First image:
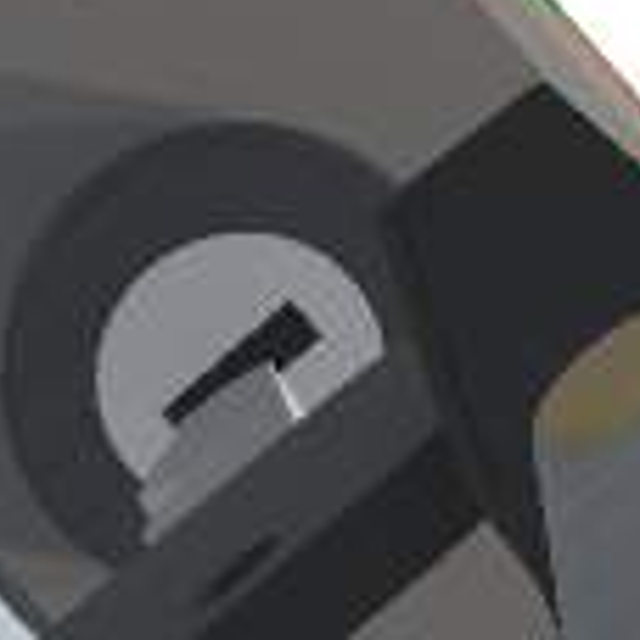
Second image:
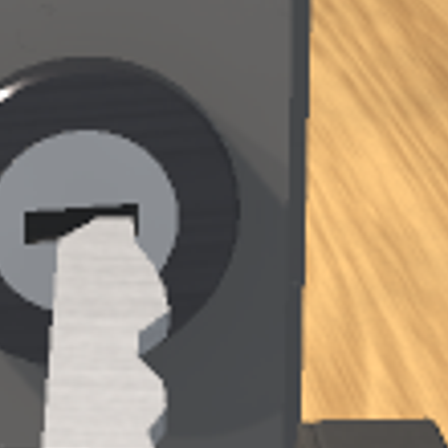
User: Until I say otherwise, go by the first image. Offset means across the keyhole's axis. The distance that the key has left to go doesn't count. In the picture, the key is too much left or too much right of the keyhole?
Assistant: Too much left
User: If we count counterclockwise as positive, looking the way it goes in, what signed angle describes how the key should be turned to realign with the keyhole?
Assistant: 3.1°
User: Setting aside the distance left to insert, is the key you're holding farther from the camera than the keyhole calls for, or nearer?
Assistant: Farther
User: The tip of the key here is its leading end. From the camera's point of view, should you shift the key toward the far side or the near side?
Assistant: The near side
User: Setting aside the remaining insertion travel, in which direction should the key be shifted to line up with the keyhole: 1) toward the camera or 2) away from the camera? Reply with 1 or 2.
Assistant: 1
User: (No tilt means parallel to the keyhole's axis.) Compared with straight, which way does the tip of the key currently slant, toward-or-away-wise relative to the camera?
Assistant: Away from the camera
